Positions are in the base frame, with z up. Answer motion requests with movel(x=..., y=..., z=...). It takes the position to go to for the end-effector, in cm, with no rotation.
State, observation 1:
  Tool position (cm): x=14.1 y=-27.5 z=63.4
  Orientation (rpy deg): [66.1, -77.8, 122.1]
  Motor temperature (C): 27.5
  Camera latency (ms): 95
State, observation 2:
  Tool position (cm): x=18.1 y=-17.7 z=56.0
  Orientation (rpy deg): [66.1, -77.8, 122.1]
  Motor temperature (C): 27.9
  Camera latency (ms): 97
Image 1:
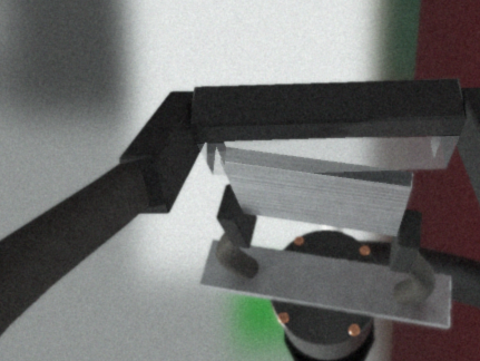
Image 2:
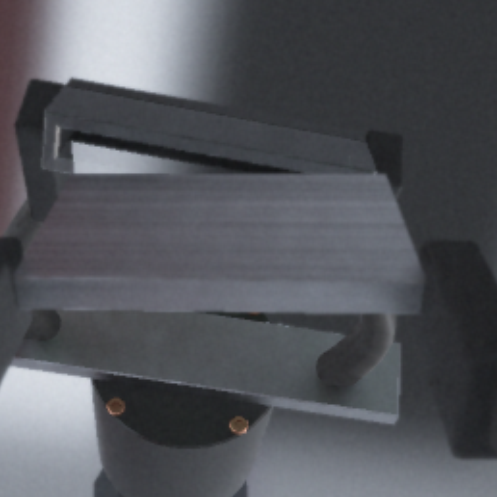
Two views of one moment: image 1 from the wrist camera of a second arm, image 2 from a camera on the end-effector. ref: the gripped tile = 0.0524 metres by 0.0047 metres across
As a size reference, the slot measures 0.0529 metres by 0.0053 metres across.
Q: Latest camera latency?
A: 97 ms
